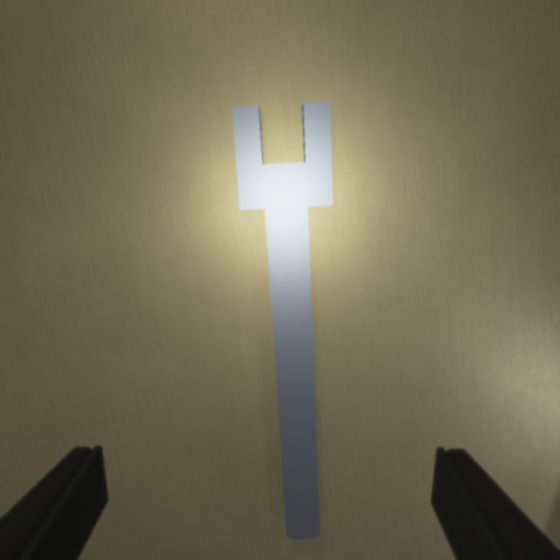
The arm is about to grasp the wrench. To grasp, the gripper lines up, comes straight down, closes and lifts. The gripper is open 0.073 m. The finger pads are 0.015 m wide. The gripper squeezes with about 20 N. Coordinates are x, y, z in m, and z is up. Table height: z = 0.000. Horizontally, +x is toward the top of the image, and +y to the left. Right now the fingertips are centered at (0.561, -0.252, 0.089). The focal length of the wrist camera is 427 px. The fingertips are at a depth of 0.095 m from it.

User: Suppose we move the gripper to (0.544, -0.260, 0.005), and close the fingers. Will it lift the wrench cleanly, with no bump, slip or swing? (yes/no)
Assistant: yes

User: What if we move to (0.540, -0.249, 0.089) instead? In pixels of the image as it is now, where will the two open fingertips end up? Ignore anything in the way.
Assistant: (102, 550) and (411, 552)
